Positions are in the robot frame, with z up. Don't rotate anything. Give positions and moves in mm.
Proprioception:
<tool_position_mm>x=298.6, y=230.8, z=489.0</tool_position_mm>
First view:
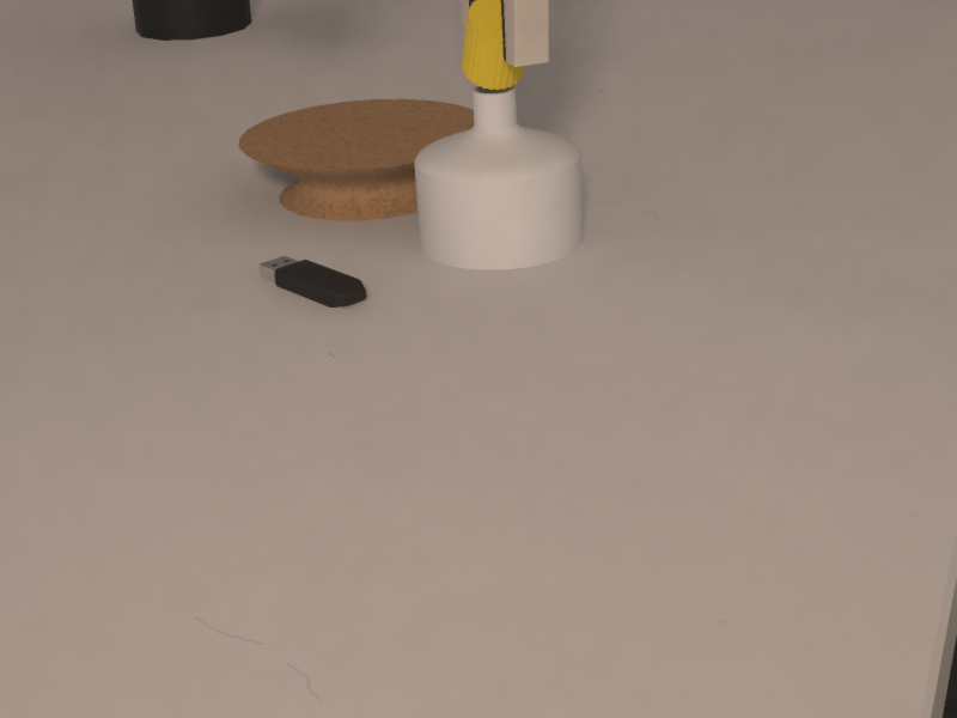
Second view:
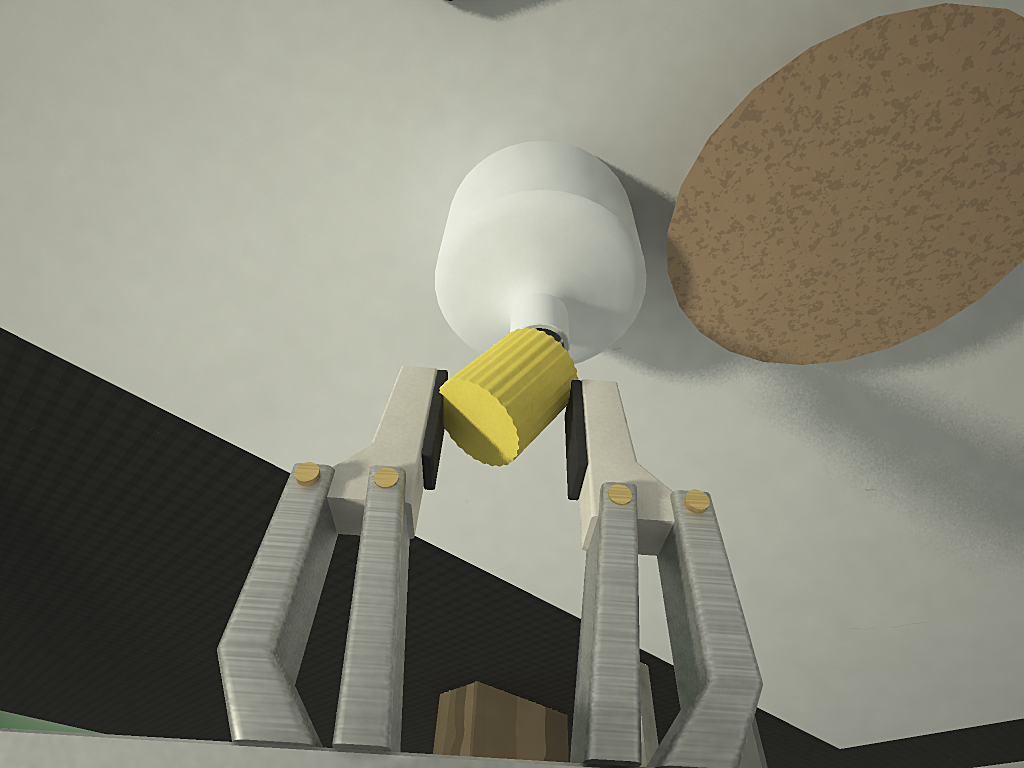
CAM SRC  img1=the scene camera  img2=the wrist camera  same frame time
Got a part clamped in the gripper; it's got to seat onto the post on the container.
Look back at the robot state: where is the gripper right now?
x=298.6, y=230.8, z=489.0
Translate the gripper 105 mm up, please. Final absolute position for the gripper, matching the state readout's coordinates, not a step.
x=298.6, y=230.8, z=594.0
